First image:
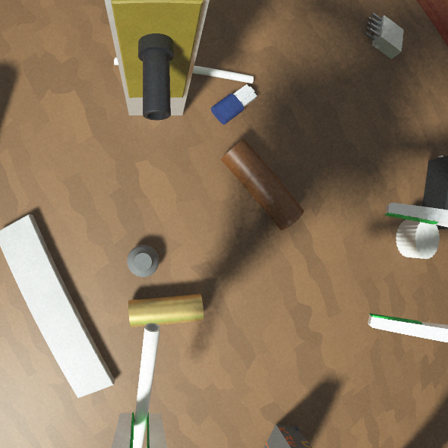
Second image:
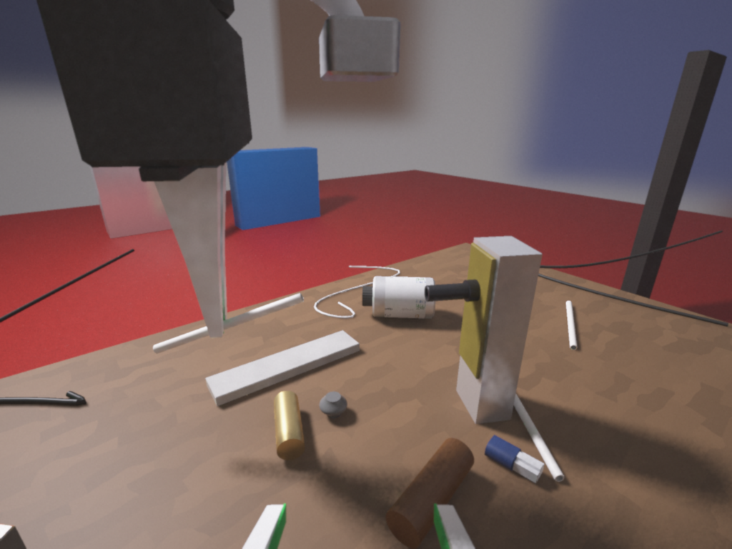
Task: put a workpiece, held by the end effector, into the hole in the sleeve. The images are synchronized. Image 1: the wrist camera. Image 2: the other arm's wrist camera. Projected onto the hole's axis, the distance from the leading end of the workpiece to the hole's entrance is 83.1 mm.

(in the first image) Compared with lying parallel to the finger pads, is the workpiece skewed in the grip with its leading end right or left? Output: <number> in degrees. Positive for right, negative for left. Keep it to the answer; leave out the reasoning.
5

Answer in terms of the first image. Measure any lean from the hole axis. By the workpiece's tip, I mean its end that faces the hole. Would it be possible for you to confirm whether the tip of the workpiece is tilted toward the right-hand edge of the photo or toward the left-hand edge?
It is tilted toward the right-hand edge.

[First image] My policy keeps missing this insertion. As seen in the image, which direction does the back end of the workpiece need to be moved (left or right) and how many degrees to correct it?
Right, 5 degrees
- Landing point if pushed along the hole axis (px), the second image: (425, 289)
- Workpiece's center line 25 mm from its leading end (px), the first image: (146, 373)
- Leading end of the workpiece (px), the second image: (301, 297)
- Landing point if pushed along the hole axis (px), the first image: (152, 113)
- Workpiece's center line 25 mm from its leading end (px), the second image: (266, 310)
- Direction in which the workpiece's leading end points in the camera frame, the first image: [0.09, -0.93, -0.34]
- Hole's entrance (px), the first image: (156, 115)
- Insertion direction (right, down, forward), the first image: [0.00, -1.00, 0.00]
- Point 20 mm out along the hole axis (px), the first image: (157, 164)

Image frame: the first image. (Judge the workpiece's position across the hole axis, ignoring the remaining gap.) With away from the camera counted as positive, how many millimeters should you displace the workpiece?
3 mm

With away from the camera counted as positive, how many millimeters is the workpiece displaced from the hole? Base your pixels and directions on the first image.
-3 mm
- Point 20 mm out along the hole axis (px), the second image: (397, 295)
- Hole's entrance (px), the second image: (426, 293)

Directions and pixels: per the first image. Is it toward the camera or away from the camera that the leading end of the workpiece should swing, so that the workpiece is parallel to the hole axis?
Away

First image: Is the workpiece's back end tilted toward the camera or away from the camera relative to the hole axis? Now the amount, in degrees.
20° away
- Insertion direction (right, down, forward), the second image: [0.99, -0.06, 0.15]
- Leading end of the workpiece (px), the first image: (152, 327)

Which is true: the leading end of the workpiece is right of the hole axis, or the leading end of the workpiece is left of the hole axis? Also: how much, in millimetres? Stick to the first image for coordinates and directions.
2 mm left

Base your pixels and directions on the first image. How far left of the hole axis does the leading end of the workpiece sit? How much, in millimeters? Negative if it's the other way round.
2
